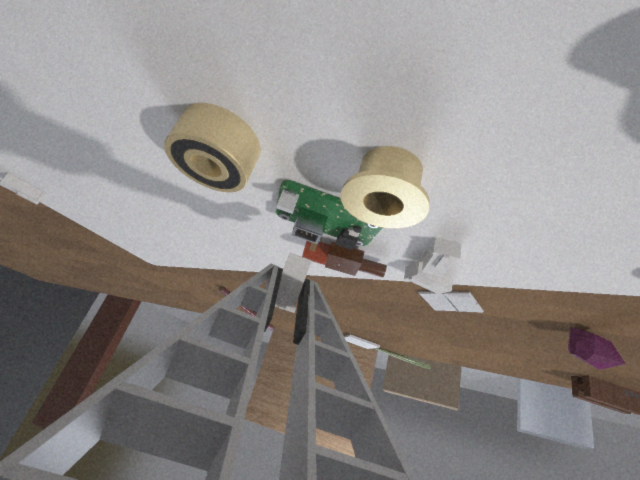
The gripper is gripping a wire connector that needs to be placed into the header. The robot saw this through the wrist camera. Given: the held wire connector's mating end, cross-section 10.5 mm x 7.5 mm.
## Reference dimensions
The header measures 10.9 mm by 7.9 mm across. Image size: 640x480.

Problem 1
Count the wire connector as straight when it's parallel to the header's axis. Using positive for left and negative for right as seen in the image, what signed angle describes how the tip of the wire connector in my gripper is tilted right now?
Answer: -1.7°
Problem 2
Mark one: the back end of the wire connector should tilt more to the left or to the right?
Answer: right
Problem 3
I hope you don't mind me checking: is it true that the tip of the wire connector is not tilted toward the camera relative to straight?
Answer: No
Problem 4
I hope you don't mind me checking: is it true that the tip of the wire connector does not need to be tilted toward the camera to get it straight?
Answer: Yes
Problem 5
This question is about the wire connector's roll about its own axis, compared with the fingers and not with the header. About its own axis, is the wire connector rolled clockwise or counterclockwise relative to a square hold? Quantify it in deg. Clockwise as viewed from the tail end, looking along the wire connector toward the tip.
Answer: 4.9° counterclockwise
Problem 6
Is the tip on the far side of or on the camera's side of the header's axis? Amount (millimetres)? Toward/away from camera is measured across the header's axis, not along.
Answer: 1 mm to the camera's side
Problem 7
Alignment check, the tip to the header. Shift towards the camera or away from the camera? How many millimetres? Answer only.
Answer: 1 mm away
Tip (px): (300, 256)
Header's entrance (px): (306, 235)
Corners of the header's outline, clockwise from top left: (296, 228), (318, 235), (315, 242), (294, 235)
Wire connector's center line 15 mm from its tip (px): (289, 287)
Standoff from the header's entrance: 12 mm
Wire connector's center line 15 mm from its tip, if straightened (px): (290, 286)
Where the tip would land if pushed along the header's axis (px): (307, 235)
